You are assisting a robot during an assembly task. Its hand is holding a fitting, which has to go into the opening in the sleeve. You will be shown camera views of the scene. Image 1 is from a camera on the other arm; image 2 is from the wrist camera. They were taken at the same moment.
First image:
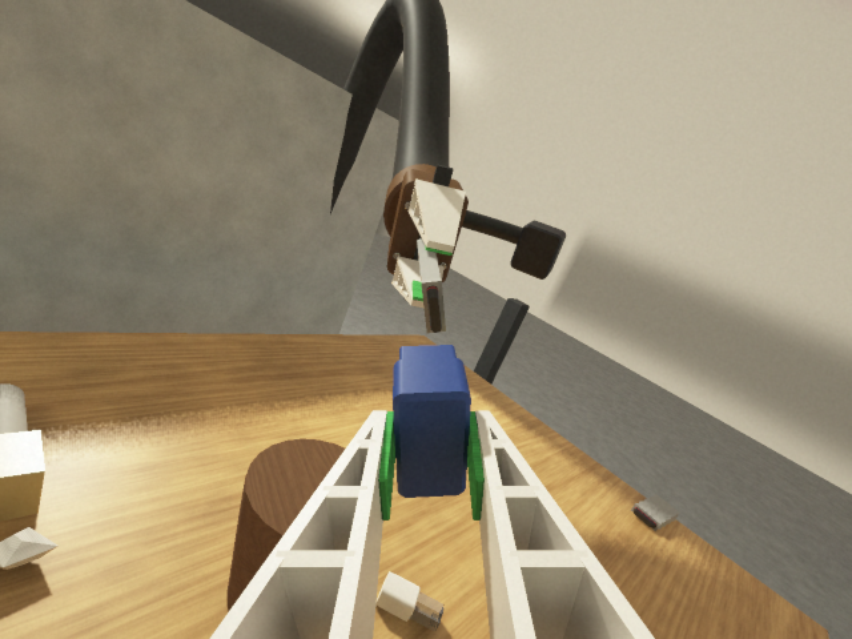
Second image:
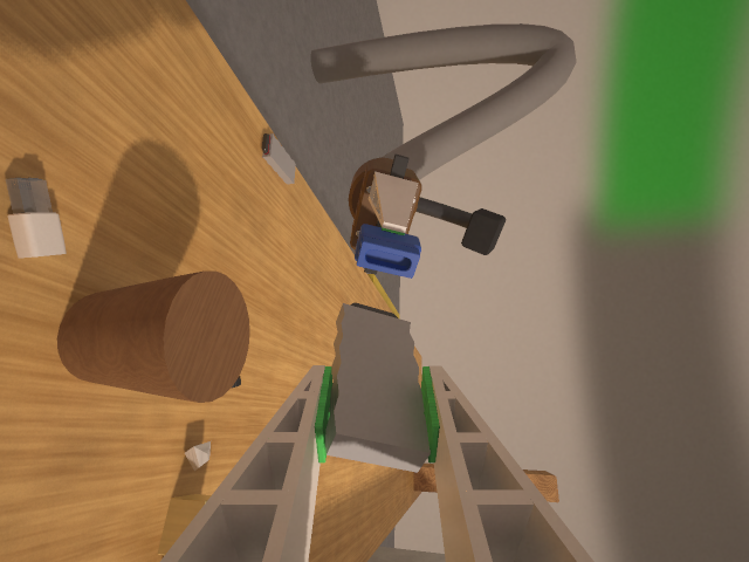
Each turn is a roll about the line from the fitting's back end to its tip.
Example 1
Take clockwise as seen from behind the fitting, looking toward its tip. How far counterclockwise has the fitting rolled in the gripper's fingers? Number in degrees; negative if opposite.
-20

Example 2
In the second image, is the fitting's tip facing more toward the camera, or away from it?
Away

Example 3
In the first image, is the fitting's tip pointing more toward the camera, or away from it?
Toward

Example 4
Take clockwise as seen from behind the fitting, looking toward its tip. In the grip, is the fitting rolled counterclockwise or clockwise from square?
Clockwise

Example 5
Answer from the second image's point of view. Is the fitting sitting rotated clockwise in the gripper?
Yes
